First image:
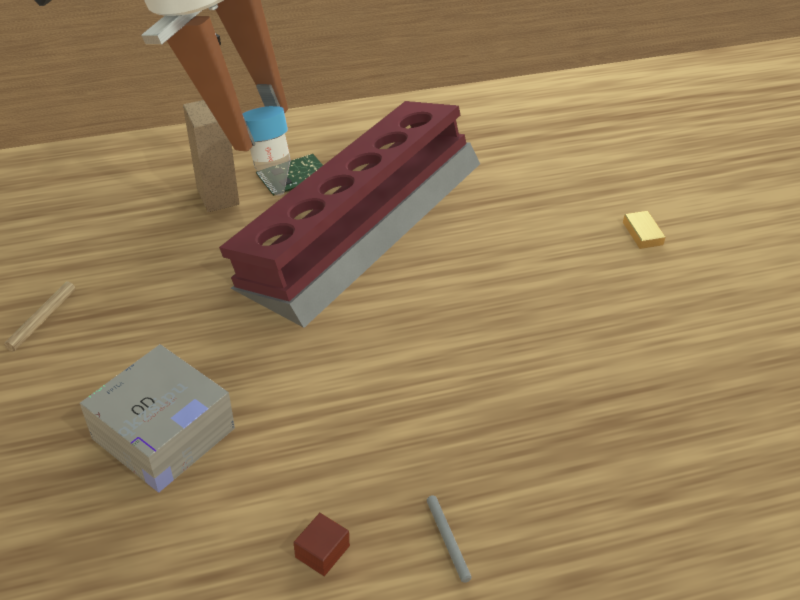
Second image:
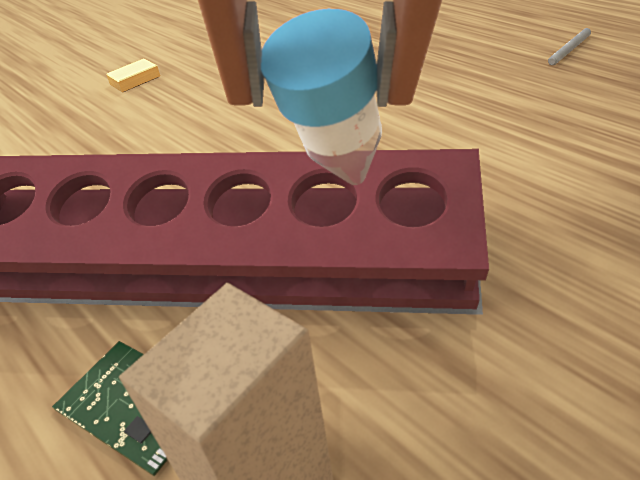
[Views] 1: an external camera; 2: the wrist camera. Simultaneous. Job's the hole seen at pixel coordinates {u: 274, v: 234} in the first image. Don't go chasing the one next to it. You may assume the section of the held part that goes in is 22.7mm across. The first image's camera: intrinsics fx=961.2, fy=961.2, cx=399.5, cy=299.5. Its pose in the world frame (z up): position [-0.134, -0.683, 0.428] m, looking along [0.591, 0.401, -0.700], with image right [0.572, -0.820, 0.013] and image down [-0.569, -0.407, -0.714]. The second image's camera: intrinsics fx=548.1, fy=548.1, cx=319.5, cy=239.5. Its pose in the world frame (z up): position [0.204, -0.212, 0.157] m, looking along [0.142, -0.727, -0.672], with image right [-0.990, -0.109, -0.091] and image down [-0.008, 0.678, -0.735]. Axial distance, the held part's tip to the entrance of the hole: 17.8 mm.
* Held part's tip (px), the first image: (279, 193)
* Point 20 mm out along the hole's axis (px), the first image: (265, 206)
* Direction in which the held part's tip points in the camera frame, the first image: [0.15, 0.87, 0.47]
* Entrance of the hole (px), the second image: (412, 196)
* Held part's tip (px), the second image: (356, 177)
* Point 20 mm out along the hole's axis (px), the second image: (414, 159)
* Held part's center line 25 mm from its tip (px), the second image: (339, 124)
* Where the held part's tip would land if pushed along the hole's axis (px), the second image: (359, 209)
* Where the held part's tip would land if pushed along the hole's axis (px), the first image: (287, 217)

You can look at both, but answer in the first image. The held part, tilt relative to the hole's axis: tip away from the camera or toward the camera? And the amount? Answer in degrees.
Toward, 5.5 degrees

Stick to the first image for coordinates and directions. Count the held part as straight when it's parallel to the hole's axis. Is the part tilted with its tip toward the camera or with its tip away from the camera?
It's tilted 5.5° with its tip toward the camera.

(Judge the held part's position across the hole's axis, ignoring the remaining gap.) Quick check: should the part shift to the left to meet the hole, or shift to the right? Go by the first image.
It should shift to the left.

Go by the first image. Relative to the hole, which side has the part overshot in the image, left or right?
Right

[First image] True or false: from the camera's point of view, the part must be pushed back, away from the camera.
False

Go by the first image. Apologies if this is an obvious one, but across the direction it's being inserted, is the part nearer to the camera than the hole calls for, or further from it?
further
